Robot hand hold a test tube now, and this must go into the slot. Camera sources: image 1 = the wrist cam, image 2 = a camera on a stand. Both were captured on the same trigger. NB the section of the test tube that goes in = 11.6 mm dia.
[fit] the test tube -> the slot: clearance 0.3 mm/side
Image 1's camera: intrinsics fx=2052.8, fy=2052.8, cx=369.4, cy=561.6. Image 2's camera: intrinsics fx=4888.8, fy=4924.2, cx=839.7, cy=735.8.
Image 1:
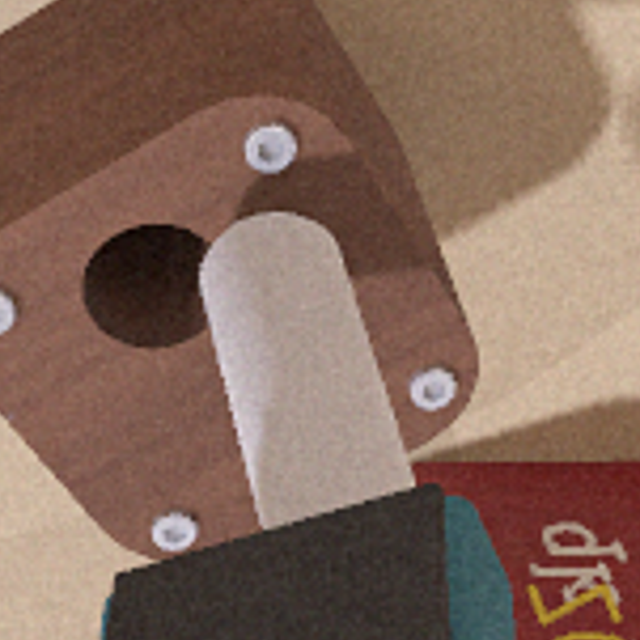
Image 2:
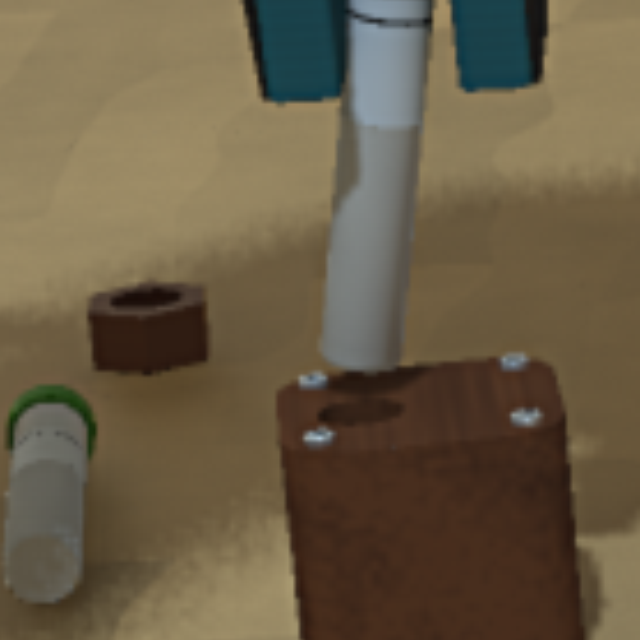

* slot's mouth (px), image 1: (155, 287)
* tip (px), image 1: (268, 263)
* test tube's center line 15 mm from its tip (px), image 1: (305, 391)
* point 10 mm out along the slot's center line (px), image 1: (166, 354)
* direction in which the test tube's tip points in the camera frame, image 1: [-0.22, -0.74, 0.63]
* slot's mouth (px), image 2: (361, 412)
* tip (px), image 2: (360, 360)
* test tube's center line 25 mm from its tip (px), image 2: (375, 187)
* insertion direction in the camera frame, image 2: [0.06, 0.93, 0.36]
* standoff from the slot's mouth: 4.5 mm
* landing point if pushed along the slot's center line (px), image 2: (363, 391)
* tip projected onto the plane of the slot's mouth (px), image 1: (261, 235)
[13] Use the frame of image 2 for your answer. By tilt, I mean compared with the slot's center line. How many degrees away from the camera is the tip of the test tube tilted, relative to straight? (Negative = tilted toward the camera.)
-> 1.5°
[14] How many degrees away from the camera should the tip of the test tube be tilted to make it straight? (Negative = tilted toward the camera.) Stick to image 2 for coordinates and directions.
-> -1.5°
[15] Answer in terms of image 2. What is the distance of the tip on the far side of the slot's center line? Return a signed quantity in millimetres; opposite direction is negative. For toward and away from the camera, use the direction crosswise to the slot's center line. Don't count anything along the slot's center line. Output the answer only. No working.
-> +9.9
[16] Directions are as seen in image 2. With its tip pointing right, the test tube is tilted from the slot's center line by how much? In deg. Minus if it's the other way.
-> -10.2
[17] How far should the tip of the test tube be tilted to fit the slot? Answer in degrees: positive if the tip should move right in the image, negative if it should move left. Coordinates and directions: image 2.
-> +10.2°
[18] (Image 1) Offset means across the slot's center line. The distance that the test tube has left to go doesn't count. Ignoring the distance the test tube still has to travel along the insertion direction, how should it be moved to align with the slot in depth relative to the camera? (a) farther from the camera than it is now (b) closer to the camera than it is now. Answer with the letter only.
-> a
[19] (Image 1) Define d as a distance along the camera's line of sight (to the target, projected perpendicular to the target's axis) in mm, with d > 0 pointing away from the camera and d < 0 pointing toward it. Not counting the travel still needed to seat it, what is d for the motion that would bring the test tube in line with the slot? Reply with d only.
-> 3.0
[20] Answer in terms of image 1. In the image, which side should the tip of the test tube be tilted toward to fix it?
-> Right
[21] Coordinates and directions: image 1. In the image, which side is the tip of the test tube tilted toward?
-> Left
